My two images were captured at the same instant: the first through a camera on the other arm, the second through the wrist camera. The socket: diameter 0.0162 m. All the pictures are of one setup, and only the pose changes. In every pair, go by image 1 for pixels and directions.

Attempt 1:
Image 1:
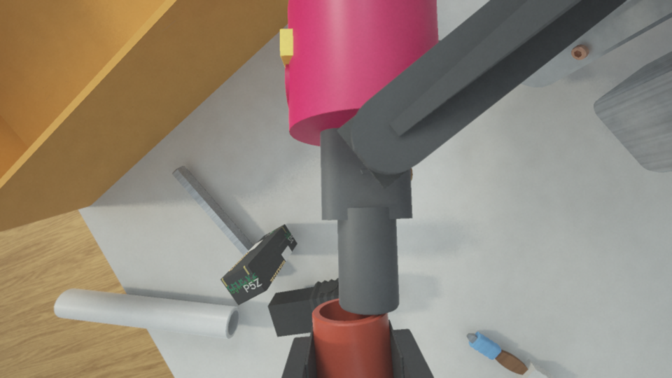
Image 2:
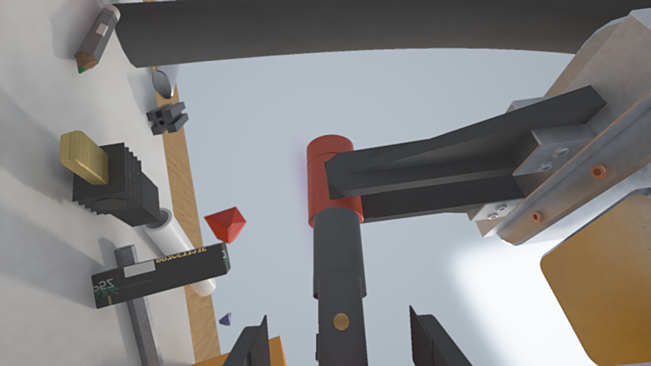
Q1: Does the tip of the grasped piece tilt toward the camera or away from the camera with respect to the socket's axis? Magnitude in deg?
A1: 1.9° toward
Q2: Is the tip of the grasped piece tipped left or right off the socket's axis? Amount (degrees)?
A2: 3.4° left
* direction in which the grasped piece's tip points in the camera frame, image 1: [0.02, 1.00, -0.07]
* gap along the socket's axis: 1 mm

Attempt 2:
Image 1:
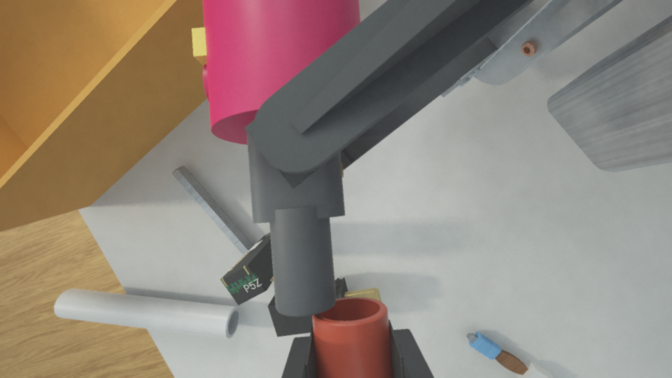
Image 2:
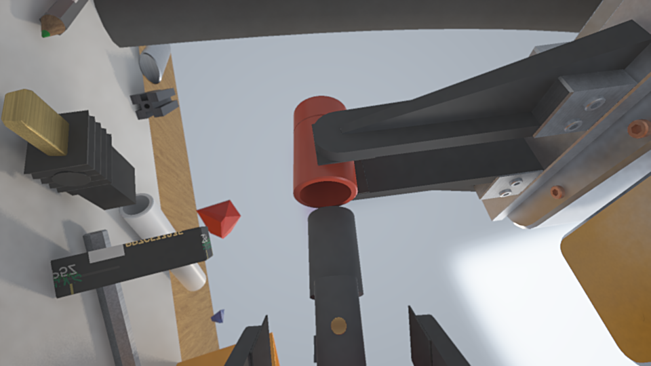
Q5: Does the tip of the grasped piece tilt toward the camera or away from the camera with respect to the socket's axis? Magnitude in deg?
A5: 0.0°
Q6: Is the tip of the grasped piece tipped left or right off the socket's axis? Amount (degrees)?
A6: 0.0°
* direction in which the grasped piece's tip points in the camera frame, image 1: [0.08, 1.00, -0.04]
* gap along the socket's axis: 2 mm

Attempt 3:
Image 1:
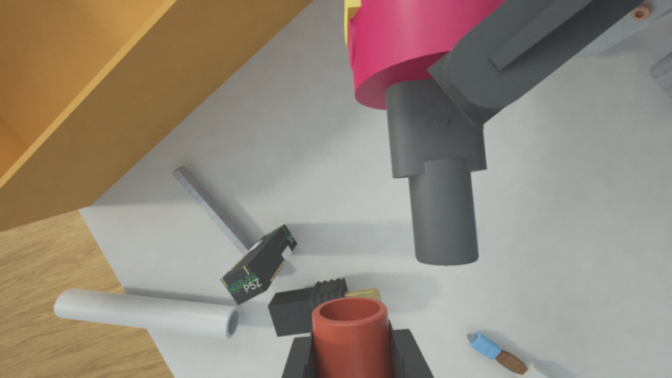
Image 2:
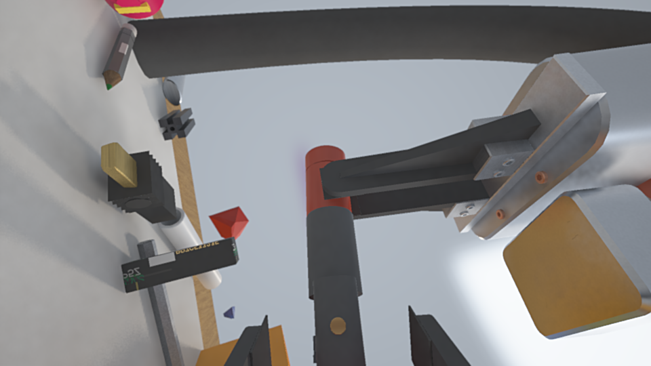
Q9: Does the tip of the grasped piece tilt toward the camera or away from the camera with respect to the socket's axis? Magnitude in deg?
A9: 0.6° away
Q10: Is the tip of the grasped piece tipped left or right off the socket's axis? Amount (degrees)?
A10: 0.0°
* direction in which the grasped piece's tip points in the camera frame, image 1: [0.08, 1.00, -0.03]
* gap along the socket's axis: 11 mm
